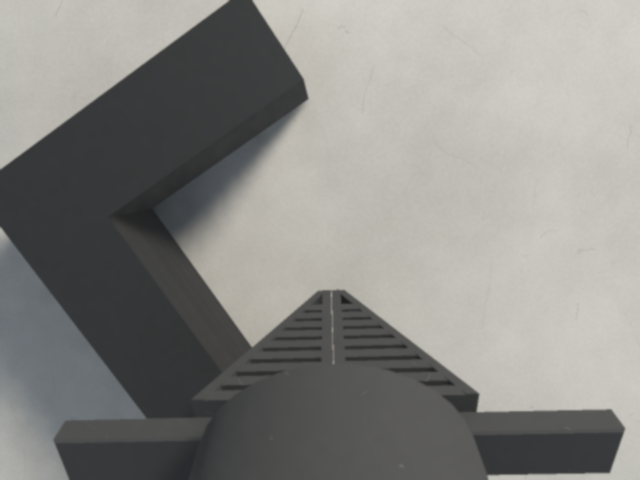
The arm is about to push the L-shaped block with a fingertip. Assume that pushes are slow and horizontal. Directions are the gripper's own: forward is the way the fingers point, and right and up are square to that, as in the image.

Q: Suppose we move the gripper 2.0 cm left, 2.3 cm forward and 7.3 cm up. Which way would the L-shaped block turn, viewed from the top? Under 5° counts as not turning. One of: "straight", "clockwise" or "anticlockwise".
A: anticlockwise
